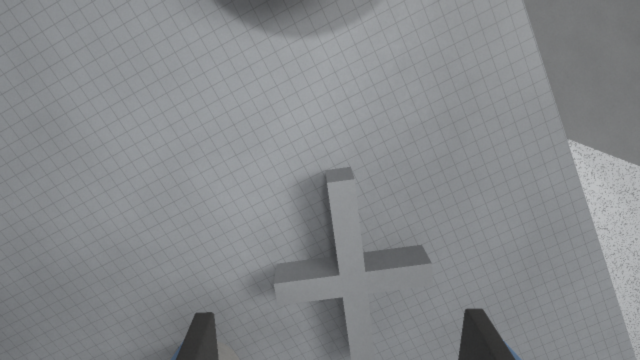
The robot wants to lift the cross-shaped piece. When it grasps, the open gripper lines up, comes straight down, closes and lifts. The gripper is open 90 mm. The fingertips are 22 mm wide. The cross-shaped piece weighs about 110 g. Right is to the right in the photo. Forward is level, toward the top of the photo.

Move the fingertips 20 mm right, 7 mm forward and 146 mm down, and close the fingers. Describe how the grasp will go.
It's held firmly, and lifts cleanly.

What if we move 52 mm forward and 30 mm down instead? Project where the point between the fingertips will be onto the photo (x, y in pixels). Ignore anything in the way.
[336, 178]

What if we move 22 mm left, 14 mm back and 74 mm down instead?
[291, 268]

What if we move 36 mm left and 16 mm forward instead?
[239, 303]

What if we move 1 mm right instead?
[343, 338]
